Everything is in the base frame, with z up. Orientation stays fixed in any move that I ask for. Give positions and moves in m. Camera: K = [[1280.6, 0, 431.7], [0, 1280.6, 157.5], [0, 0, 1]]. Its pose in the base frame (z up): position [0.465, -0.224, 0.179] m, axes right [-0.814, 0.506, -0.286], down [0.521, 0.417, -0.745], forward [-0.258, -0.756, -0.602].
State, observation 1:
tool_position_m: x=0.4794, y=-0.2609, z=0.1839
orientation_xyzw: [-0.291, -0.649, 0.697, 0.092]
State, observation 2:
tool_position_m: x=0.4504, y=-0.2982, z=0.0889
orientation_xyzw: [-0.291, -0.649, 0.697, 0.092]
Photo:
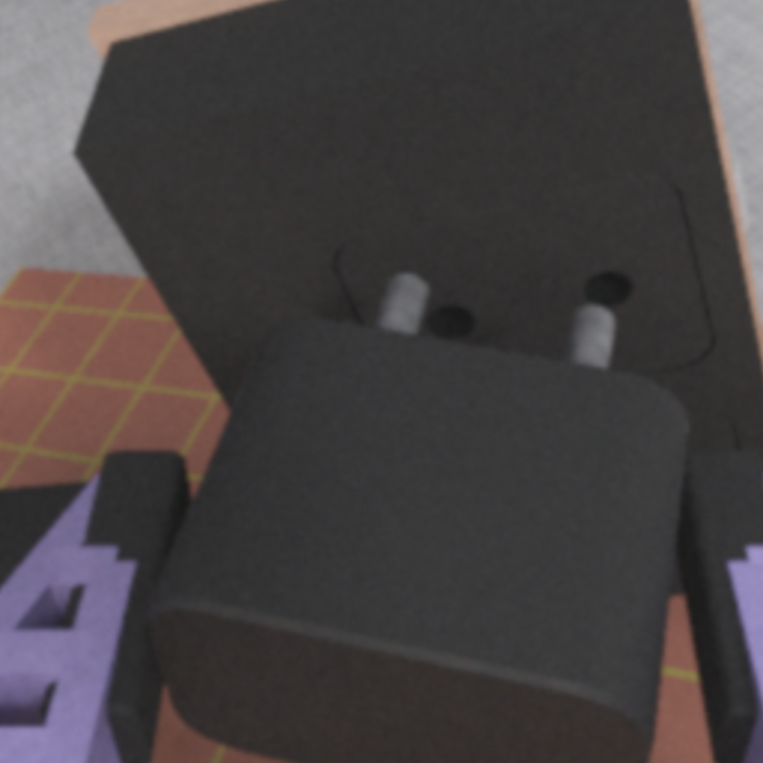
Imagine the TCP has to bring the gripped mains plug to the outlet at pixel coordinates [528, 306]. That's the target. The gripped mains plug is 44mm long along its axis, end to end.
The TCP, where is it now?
x=0.4504, y=-0.2982, z=0.0889
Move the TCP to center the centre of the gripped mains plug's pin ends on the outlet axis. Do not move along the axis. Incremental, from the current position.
x=0.0001, y=-0.0001, z=-0.0160
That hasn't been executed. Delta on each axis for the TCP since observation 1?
x=-0.0290, y=-0.0373, z=-0.0950
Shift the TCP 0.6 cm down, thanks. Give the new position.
x=0.4504, y=-0.2982, z=0.0829
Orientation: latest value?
[-0.291, -0.649, 0.697, 0.092]
